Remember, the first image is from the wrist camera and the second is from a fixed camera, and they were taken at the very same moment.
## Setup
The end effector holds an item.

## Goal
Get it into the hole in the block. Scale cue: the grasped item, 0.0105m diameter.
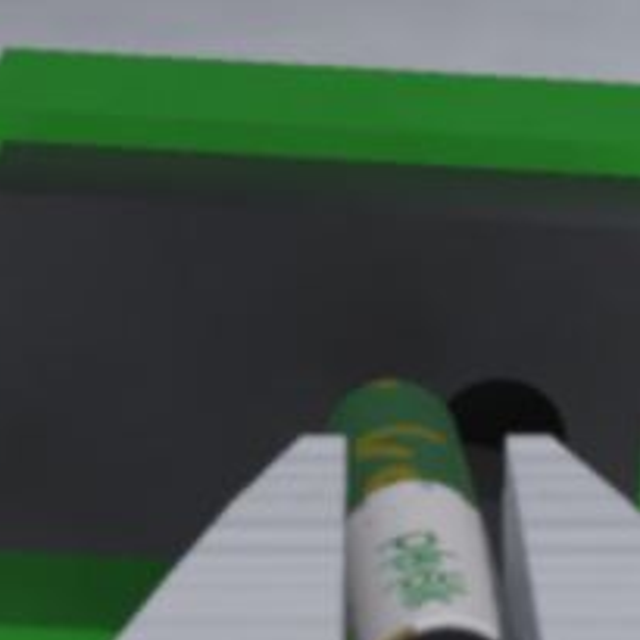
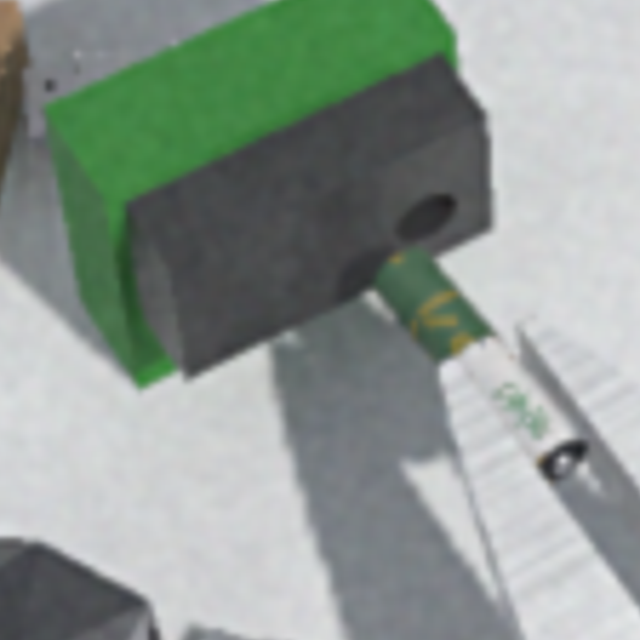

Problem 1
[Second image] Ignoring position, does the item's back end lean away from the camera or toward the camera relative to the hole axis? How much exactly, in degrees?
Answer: Toward, 2°

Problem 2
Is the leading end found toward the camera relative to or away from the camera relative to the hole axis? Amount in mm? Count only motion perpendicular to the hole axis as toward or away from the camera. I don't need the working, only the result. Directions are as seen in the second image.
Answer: Toward, 5.7 mm

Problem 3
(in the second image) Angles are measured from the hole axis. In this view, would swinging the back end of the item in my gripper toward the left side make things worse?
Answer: No

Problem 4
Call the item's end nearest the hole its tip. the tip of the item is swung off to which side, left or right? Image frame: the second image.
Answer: left
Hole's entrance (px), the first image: (499, 440)
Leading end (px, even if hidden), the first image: (389, 442)
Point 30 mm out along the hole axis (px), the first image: (522, 612)
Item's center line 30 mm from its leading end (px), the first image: (424, 602)
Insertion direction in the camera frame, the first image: [0.00, -0.26, 0.97]
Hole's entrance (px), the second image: (426, 218)
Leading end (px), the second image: (401, 272)
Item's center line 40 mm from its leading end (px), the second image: (546, 443)
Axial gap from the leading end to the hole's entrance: 8.8 mm
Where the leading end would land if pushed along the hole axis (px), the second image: (373, 232)
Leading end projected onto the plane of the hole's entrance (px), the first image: (388, 398)

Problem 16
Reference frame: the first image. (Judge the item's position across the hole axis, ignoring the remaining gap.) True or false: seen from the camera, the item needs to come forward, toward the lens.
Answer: False
